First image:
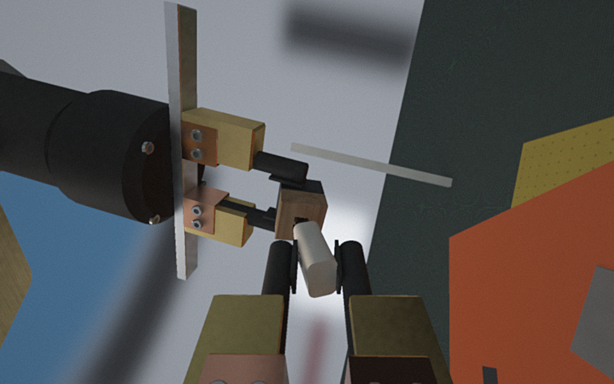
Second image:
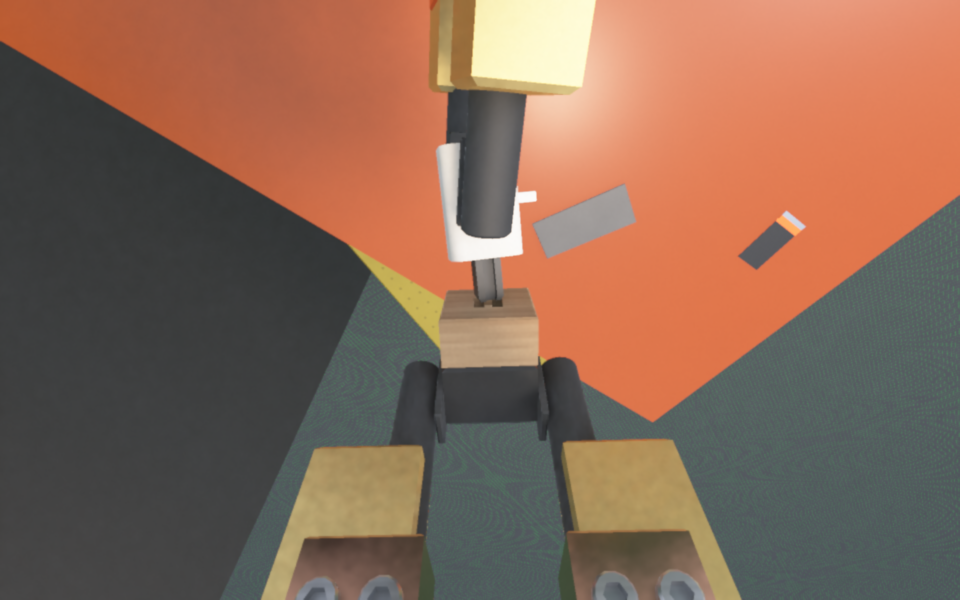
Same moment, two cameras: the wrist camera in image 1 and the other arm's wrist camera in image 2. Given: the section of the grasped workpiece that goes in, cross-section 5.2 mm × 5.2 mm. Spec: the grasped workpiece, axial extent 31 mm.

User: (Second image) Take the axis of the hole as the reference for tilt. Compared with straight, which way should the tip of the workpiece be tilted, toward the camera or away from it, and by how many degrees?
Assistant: Away from the camera, 8°
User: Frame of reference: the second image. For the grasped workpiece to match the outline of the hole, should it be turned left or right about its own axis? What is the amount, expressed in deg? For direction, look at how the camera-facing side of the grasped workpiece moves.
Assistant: left, 13°
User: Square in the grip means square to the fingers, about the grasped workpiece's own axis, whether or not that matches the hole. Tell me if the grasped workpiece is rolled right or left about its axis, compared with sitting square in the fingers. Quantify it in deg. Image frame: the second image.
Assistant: right, 1°
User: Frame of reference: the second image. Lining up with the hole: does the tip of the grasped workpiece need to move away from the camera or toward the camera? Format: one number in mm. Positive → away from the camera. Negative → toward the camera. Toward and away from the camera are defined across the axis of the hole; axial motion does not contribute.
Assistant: -0.2
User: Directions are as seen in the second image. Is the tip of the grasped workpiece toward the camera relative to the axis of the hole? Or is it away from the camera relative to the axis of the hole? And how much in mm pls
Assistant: away, 0.2 mm
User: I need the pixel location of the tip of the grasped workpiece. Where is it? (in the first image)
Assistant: (301, 225)
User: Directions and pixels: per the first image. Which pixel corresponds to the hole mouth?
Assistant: (300, 223)
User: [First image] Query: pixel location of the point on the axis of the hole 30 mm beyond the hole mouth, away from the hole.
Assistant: (307, 280)
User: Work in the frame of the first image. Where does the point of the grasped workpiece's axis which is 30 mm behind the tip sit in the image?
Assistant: (322, 278)
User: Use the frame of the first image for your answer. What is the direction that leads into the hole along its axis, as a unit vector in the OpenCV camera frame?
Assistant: [-0.09, -0.48, 0.87]
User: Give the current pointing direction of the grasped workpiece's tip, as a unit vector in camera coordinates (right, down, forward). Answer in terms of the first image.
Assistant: [-0.23, -0.44, 0.87]
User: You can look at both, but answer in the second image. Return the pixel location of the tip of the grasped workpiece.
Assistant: (489, 299)
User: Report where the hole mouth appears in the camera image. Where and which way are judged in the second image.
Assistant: (487, 302)
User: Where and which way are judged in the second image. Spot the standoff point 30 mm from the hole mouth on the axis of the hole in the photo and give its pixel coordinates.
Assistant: (483, 149)
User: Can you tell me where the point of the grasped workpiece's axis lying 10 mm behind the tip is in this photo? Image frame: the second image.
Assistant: (484, 251)
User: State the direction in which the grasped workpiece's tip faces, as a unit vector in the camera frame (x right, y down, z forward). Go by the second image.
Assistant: [0.10, 0.97, 0.20]
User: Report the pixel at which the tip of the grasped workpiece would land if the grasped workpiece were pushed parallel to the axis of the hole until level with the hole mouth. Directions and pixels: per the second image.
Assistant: (489, 301)
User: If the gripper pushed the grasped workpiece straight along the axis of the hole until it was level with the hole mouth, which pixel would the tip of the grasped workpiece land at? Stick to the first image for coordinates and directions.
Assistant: (301, 224)
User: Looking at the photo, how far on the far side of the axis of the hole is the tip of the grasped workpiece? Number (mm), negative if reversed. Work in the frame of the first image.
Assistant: 0.3
